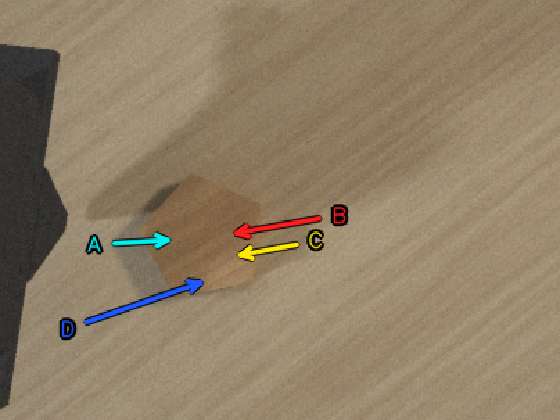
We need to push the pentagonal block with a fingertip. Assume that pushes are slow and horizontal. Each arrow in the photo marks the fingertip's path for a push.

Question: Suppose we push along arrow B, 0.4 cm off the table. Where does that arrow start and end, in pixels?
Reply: From (319, 218) to (236, 233)

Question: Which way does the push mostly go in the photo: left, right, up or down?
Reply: left

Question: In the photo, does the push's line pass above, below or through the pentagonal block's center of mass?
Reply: Through it

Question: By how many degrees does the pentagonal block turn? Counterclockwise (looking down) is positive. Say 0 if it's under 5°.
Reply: 0
